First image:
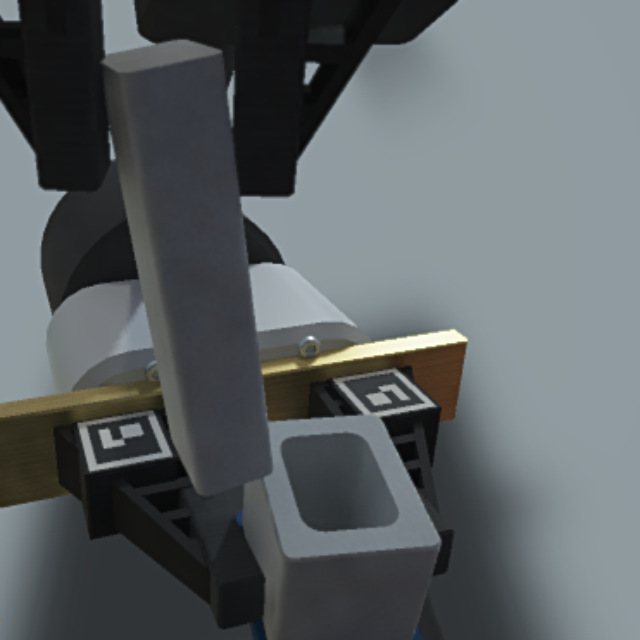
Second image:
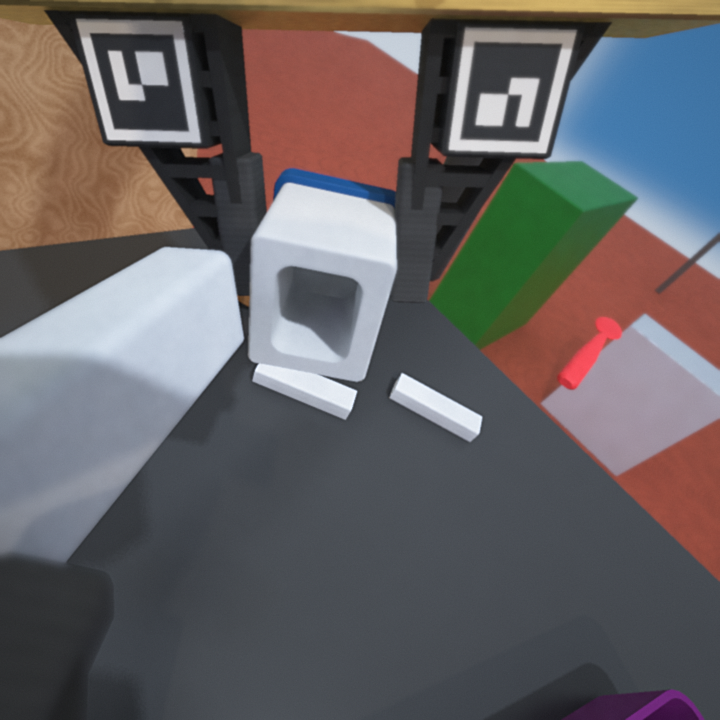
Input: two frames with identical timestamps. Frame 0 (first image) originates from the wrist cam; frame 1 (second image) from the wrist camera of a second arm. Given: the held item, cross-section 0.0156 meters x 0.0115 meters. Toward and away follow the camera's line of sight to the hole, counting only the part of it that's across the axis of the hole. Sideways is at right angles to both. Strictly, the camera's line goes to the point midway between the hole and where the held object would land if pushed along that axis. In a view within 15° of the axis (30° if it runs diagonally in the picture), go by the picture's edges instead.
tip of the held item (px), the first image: (220, 451)
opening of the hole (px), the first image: (336, 478)
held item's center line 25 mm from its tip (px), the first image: (195, 304)
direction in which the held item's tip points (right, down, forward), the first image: [0.15, 0.89, 0.43]
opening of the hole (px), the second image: (314, 318)
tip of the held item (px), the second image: (202, 298)
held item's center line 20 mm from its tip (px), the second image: (117, 372)
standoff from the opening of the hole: 0.004 m
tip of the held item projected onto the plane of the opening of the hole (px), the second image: (212, 283)
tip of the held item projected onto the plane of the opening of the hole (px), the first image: (219, 472)
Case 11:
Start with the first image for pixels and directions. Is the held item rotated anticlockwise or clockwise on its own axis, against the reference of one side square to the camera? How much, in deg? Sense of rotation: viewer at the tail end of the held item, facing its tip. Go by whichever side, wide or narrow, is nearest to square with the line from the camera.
13.8° anticlockwise
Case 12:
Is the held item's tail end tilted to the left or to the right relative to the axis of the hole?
left
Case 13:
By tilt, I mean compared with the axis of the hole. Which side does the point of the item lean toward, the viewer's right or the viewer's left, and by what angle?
The viewer's right, 9.6°
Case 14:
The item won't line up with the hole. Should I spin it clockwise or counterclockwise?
Spin it 11.6° clockwise.
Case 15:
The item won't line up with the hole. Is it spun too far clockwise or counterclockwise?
It's spun 11.6° too far counterclockwise.
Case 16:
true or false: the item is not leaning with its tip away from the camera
true
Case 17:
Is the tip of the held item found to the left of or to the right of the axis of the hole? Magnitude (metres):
0.017 m left
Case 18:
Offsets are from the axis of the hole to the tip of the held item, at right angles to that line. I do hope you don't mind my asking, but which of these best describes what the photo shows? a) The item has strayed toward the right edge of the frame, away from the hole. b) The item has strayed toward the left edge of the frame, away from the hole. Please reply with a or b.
b
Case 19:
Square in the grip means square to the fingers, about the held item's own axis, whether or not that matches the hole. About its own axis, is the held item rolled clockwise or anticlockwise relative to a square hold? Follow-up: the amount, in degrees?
21.4° anticlockwise
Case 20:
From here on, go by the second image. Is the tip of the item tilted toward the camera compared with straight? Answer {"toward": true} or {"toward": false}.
{"toward": false}
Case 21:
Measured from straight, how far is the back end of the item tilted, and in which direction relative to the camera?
3.9°, toward the camera
